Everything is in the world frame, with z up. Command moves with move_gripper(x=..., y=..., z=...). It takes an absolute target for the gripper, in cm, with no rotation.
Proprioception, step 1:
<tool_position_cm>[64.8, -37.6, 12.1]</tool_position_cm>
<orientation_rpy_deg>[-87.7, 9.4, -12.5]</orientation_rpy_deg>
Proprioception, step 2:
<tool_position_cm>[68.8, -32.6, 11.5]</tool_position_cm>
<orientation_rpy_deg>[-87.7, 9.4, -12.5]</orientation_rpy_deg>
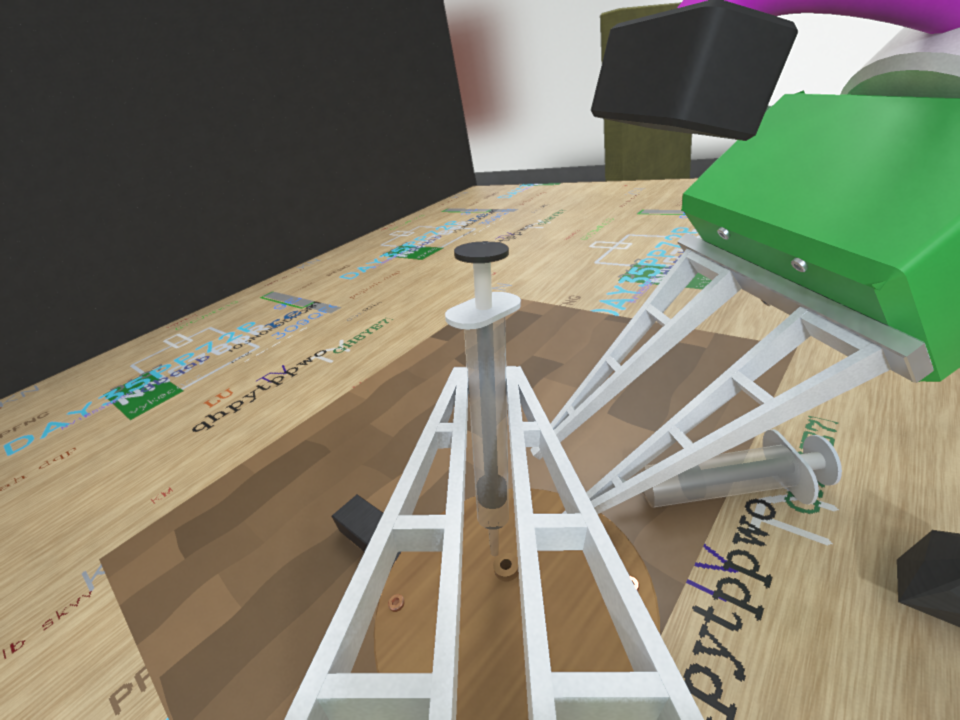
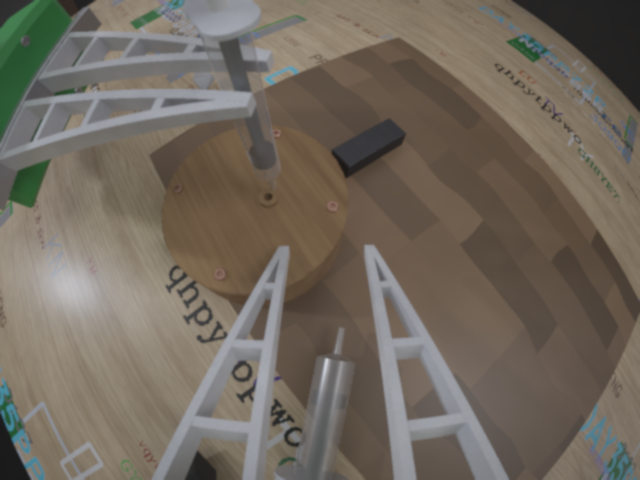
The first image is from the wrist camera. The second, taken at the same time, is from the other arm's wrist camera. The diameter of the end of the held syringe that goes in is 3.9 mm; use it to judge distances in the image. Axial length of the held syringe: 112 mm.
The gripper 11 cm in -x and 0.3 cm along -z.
move_gripper(x=57.8, y=-32.6, z=11.2)

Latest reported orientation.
[-87.7, 9.4, -12.5]

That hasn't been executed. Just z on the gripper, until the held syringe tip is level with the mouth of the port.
move_gripper(x=68.8, y=-32.6, z=11.0)
